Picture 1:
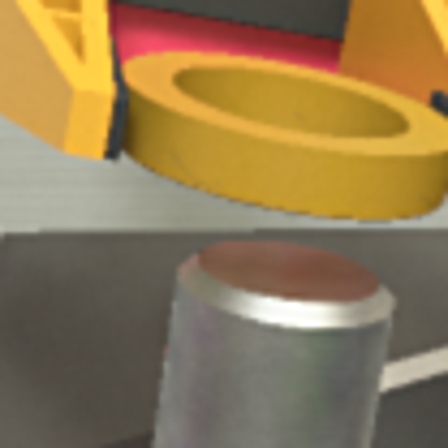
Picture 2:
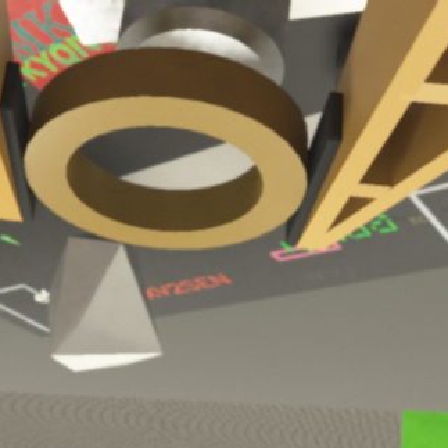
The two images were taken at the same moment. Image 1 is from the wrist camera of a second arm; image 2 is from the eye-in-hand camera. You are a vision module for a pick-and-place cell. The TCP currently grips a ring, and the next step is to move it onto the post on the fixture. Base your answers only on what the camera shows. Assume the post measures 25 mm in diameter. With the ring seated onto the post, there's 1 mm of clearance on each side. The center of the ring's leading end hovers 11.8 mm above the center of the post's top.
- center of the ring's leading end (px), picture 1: (278, 164)
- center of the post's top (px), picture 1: (289, 271)
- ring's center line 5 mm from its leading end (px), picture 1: (287, 121)
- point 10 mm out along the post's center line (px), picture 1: (302, 187)
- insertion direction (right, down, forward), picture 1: [-0.16, 0.93, 0.33]
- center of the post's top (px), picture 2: (196, 79)
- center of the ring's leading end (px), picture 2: (168, 138)
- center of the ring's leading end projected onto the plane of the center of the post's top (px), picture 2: (179, 69)
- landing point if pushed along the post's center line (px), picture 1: (263, 263)

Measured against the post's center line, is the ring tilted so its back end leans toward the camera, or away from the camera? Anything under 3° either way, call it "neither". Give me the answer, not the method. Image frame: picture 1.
neither

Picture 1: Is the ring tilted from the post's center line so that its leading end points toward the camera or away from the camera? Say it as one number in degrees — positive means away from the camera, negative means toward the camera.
-1

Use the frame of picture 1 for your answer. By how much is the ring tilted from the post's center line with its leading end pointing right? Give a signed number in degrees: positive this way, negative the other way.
-3

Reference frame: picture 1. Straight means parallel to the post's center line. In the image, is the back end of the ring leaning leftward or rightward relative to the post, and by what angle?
Rightward, 3°

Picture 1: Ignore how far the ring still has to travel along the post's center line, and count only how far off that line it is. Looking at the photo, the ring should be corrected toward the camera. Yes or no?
Yes
